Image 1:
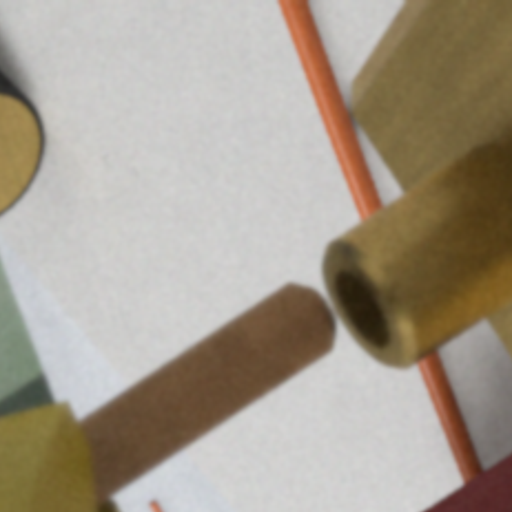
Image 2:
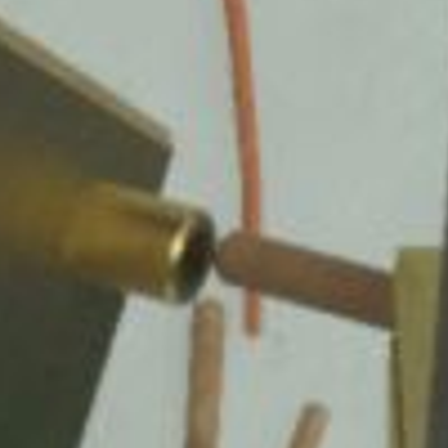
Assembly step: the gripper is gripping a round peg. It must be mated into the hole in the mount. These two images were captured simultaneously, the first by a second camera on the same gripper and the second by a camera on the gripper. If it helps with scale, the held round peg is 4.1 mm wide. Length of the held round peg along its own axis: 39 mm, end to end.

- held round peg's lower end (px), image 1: (321, 309)
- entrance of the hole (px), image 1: (361, 310)
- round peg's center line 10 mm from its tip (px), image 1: (154, 419)
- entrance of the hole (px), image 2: (195, 259)
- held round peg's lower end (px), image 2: (221, 253)
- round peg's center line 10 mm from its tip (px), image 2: (348, 290)
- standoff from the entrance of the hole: 1.3 mm
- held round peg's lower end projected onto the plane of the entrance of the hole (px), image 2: (205, 249)
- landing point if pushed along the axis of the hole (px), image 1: (342, 295)
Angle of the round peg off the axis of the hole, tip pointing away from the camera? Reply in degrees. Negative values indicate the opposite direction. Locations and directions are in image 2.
1
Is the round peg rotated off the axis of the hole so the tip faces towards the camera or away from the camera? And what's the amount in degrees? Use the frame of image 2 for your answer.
away, 1°
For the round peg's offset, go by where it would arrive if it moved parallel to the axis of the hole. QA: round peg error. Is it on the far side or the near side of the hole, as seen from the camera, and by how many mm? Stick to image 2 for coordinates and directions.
Far side, 1.3 mm
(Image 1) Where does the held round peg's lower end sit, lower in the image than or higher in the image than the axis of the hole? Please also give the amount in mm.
higher, 1.1 mm
